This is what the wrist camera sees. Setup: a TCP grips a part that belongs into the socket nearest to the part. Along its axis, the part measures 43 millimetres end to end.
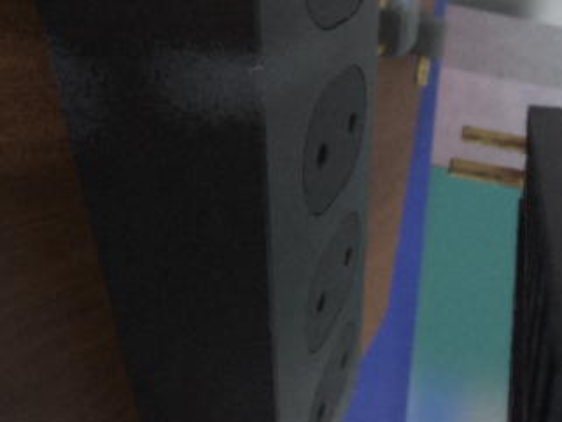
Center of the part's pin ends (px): [456, 148]
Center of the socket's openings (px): [338, 138]
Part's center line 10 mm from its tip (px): [496, 156]
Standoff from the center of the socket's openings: 26.6 mm
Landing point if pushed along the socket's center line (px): [347, 128]
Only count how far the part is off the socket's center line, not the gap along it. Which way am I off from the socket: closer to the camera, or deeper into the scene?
Deeper into the scene.
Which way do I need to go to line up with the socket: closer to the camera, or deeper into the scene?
Closer to the camera.
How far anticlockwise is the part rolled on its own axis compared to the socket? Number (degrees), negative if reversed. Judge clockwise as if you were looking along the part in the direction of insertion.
0
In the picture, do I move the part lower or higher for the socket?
Move it lower in the picture.
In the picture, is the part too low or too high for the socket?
It's too high in the picture.
